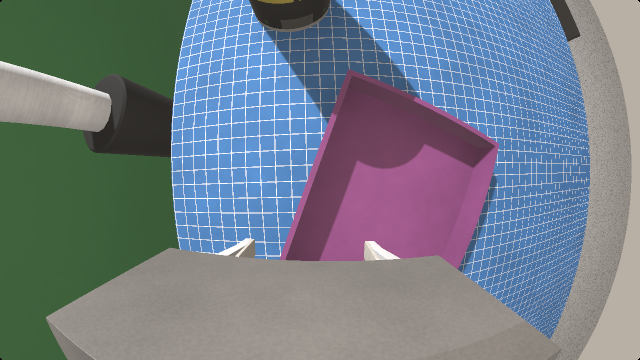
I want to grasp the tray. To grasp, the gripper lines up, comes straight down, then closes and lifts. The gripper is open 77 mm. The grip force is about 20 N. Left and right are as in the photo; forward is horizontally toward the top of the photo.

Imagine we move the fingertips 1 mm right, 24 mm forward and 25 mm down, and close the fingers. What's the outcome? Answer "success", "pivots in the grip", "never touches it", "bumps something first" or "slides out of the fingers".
success

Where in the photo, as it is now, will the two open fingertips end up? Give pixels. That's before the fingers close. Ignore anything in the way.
[262, 208] and [360, 210]
